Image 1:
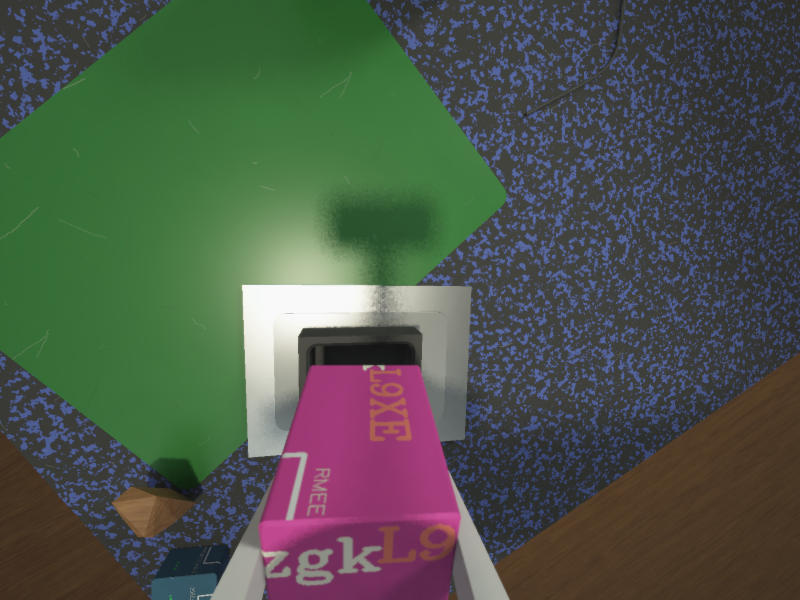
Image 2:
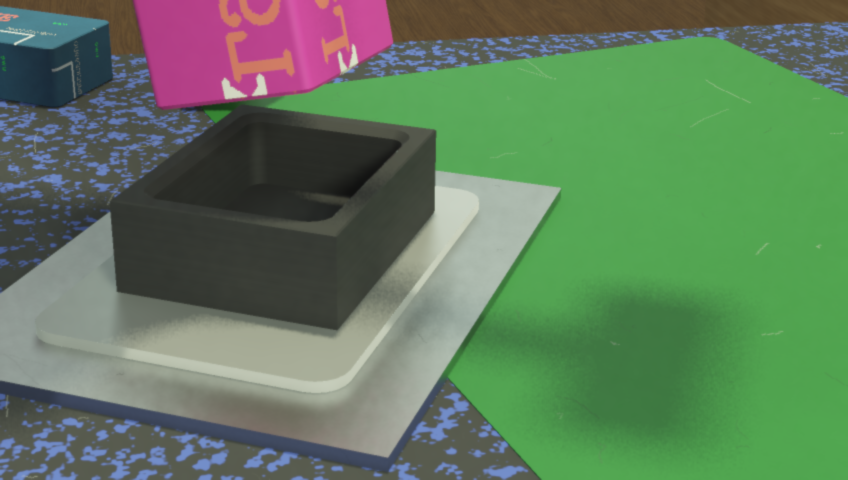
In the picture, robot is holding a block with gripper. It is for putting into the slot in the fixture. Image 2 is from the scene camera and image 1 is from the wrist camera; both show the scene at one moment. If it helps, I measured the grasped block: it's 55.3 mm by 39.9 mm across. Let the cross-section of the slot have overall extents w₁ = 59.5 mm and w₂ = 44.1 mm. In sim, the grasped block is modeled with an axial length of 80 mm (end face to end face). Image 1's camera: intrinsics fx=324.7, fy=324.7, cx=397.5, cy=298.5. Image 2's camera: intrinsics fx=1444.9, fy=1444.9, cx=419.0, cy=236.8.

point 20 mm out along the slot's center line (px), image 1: (364, 396)
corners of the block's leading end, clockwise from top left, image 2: (159, 110), (258, 63), (391, 46), (308, 93)
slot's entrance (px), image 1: (362, 382)
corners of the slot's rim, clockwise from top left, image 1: (309, 347), (412, 344), (410, 414), (310, 421)
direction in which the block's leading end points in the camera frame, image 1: [-0.08, -0.33, 0.94]
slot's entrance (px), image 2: (283, 162)
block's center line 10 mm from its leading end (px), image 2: (273, 36)
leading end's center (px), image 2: (281, 77)

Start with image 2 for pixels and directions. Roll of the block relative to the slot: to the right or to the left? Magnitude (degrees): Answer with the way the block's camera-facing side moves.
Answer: 0 degrees
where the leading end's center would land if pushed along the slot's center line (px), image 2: (283, 162)

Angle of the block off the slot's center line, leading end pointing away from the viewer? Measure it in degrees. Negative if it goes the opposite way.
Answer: -10

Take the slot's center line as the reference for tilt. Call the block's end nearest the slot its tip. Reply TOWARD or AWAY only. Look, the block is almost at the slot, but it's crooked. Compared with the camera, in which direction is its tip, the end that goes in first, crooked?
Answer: TOWARD
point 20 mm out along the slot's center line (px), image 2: (281, 85)
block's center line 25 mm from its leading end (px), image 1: (364, 432)

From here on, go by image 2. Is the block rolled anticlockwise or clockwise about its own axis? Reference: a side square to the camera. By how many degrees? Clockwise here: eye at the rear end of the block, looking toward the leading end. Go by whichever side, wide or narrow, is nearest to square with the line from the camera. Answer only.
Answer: 26 degrees clockwise
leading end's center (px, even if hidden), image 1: (364, 397)
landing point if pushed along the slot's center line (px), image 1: (361, 382)

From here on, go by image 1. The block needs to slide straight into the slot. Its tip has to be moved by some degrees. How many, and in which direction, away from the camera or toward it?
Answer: 12 degrees, away from the camera.

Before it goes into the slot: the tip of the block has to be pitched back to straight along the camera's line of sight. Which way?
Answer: Away from the lens
